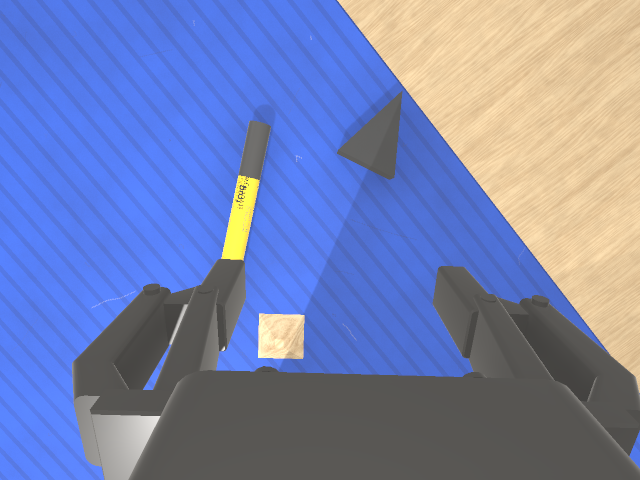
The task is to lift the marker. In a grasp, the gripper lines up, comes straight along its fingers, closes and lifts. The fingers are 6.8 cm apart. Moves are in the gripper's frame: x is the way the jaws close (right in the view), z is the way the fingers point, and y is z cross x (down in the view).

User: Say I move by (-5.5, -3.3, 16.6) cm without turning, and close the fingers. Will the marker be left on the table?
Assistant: No.

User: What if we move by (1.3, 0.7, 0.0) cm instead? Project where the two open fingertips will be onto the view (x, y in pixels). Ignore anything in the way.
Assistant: (280, 297) and (466, 303)

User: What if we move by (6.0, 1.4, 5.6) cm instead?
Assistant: (384, 261) and (516, 265)

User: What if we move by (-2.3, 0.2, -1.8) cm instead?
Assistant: (162, 307) and (378, 313)

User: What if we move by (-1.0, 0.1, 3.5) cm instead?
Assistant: (237, 248) and (390, 253)

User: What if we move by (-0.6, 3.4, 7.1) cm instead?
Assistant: (258, 280) and (378, 284)

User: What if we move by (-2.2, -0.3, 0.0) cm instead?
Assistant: (184, 270) and (375, 276)

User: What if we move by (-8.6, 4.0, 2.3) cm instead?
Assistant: (63, 332) and (216, 336)

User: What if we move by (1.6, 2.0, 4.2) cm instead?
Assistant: (295, 280) and (436, 285)
